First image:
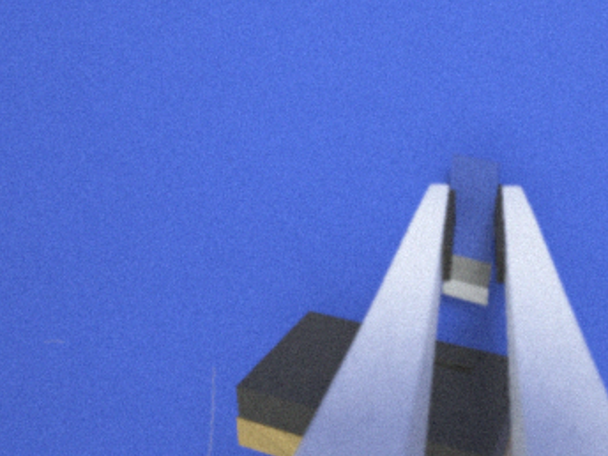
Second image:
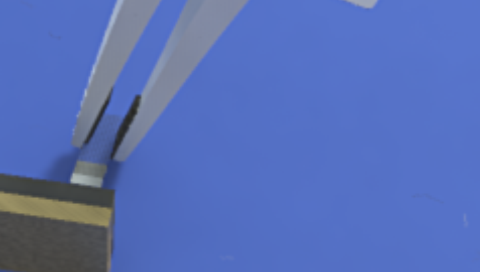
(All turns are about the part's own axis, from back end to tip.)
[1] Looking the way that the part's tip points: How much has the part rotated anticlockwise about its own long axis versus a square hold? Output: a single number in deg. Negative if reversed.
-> -19.3

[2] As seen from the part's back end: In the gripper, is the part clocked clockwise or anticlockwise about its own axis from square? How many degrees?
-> 19.3° clockwise

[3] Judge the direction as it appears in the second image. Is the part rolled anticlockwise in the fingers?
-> Yes
